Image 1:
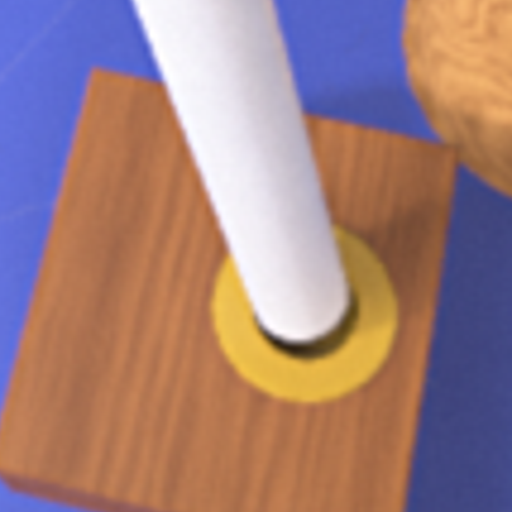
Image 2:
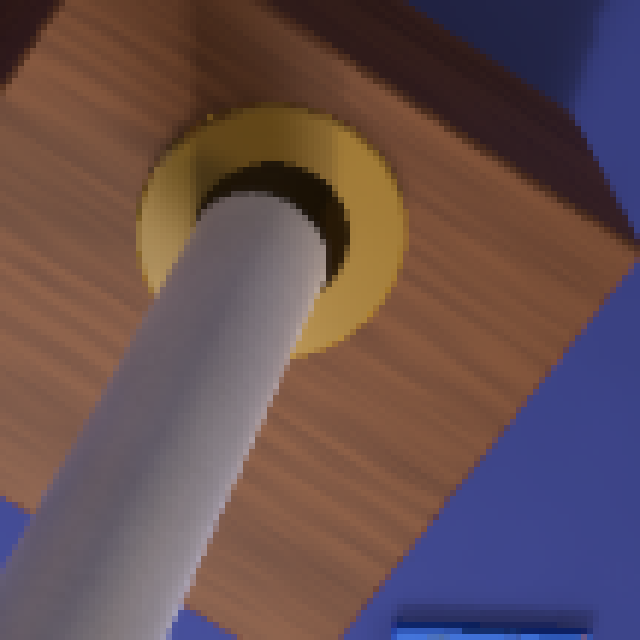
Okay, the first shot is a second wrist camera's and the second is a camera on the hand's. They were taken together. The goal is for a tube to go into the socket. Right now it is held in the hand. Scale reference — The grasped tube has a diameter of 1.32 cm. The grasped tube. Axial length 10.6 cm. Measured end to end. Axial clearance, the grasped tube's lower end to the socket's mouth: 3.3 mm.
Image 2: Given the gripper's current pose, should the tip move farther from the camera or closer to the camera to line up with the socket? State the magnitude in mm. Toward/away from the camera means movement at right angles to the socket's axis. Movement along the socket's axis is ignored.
0.4 mm closer
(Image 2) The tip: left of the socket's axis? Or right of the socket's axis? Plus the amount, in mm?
1.4 mm left
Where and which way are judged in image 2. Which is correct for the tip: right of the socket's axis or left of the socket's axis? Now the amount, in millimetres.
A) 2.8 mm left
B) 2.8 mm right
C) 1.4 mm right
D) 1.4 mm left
D
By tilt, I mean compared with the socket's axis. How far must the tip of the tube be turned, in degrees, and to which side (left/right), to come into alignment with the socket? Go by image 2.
17 degrees, left
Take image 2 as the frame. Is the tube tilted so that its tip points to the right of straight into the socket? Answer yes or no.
yes
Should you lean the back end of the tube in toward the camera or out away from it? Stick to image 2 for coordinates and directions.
toward
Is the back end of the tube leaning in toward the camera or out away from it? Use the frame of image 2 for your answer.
away
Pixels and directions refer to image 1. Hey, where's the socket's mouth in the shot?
(305, 307)
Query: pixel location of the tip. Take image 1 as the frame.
(299, 295)
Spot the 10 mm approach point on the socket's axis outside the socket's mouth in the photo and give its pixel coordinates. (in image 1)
(312, 292)
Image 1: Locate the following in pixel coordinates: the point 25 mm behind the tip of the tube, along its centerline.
(273, 211)
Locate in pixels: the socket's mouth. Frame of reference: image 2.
(271, 236)
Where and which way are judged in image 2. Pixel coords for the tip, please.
(258, 255)
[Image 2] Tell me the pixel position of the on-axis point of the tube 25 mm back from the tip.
(187, 397)
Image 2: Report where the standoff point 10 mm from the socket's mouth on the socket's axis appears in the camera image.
(276, 277)
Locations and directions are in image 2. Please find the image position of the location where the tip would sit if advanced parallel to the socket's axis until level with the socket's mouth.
(257, 242)
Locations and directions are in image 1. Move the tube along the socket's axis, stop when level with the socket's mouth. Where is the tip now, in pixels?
(297, 299)
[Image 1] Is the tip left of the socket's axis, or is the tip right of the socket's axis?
left
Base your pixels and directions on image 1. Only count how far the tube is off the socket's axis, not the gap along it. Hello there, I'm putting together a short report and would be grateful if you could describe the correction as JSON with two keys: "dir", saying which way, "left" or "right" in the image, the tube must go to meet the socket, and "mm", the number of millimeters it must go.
{"dir": "right", "mm": 1.0}
